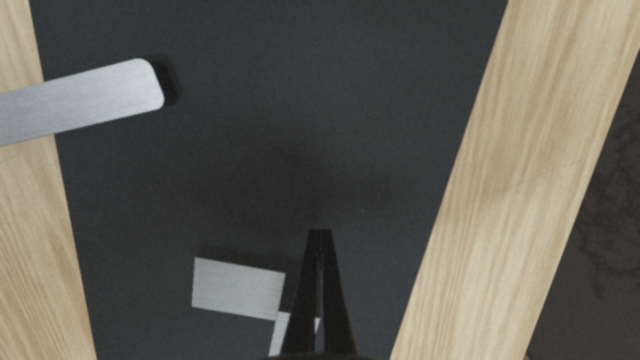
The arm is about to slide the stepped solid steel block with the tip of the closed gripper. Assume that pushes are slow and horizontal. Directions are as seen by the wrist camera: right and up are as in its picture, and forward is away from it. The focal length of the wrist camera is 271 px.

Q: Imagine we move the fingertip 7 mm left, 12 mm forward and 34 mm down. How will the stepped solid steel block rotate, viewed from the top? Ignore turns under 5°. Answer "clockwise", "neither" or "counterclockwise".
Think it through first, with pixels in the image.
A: The push goes from (320, 236) to (307, 291).
In the image, it goes mostly down.
The center of mass is at (270, 298). Projected to the push's height, it's at (269, 303).
The push's line passes right of the center of mass.
Pushing down, right of the center of mass, turns it clockwise.
Answer: clockwise

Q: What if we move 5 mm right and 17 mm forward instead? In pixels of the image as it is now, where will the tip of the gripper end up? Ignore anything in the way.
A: (328, 230)

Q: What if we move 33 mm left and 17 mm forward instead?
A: (262, 230)
